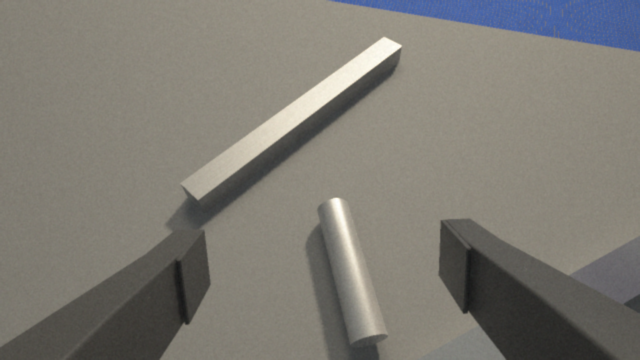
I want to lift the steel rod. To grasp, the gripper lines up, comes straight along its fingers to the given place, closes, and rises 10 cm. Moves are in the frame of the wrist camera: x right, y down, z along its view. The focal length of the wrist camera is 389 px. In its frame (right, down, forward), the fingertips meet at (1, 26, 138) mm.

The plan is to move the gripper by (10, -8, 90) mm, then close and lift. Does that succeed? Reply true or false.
false

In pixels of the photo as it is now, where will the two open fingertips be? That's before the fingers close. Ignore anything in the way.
(269, 213) and (408, 207)

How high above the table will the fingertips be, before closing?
23 mm

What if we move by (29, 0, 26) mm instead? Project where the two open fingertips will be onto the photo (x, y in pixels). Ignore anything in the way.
(295, 244) and (489, 237)

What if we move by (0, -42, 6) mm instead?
(212, 140) and (434, 131)

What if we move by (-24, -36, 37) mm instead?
(177, 161) and (359, 154)

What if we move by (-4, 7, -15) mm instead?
(182, 288) and (442, 278)
